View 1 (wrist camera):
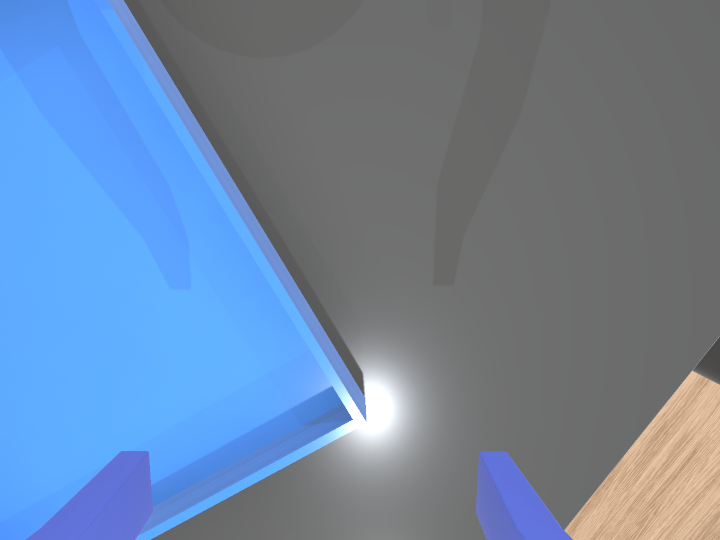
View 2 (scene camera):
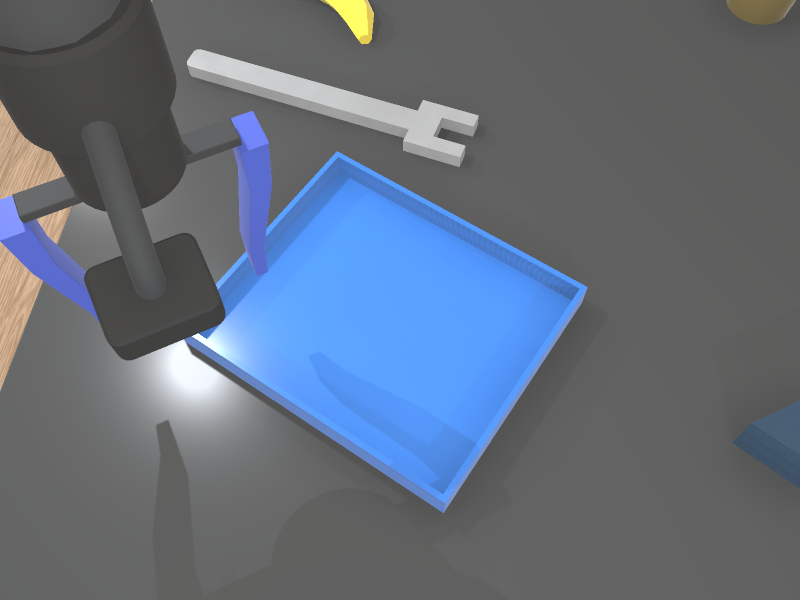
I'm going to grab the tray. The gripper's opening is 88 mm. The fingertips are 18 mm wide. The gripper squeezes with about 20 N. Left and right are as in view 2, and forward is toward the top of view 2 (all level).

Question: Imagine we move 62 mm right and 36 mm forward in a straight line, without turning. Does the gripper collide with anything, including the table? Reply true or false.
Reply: false
